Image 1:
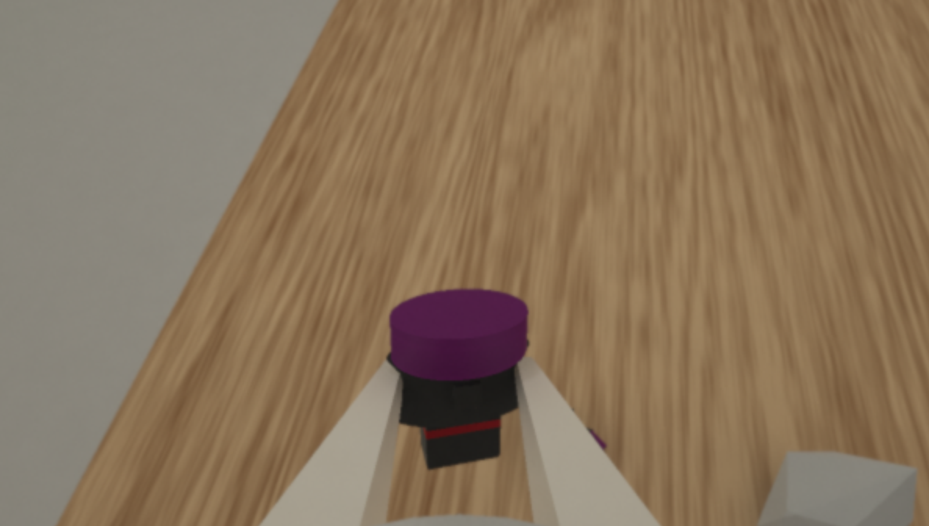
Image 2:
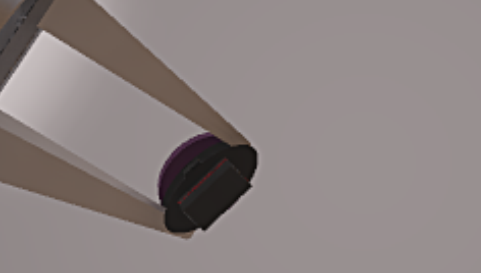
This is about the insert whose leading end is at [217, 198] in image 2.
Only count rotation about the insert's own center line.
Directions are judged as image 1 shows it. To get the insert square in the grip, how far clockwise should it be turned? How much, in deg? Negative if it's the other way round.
14

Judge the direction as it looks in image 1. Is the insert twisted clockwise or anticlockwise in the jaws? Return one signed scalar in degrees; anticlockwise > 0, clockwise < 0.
14

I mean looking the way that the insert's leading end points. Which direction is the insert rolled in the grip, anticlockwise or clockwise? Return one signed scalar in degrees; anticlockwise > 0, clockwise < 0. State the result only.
14

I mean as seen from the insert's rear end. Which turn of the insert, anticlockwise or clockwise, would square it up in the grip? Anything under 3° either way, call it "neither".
Clockwise
